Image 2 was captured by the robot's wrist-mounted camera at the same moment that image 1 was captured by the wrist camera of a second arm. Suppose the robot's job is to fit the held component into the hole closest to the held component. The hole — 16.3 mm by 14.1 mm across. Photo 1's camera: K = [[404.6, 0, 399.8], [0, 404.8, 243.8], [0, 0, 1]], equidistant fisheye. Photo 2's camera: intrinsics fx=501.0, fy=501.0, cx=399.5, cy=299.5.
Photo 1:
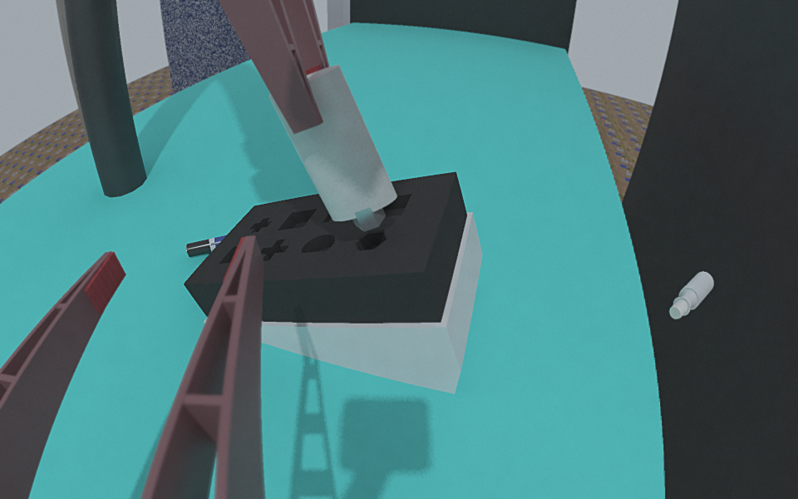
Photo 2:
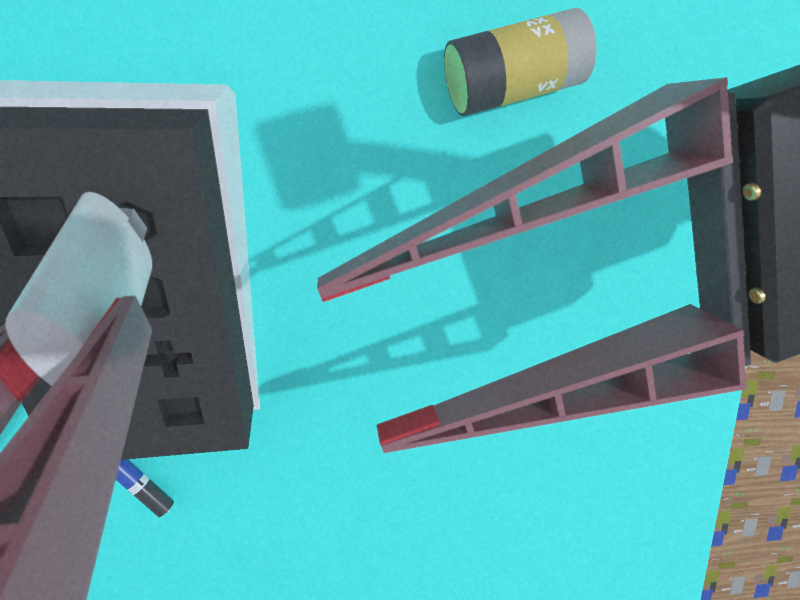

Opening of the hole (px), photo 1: [370, 240]
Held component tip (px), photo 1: [371, 221]
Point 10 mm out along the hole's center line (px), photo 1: [363, 222]
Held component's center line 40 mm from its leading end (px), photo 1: [334, 146]
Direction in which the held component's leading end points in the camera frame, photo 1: [0.33, 0.72, 0.61]
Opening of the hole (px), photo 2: [132, 225]
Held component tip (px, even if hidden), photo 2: [122, 225]
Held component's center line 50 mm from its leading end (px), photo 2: [86, 309]
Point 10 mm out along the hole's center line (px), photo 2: [123, 237]
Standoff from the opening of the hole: 11 mm
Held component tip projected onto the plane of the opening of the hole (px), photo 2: [132, 212]
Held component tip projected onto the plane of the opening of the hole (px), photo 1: [378, 240]
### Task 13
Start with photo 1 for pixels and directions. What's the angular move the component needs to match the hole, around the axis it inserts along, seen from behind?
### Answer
20 degrees clockwise
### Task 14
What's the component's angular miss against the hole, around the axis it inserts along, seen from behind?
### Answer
20 degrees counterclockwise
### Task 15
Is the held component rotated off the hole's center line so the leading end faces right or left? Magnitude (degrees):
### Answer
Right, 4°
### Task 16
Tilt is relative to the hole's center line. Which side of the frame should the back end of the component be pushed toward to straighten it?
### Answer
Right
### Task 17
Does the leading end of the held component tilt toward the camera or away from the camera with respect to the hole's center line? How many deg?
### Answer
Away, 6°
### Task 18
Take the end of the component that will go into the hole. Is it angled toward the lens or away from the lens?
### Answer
Away from the lens
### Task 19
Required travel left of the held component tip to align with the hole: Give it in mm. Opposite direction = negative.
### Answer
+4
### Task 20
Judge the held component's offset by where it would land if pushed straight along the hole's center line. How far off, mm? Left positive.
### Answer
-4 mm
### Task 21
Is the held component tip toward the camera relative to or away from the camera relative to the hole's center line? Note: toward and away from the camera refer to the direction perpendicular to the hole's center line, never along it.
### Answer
Toward
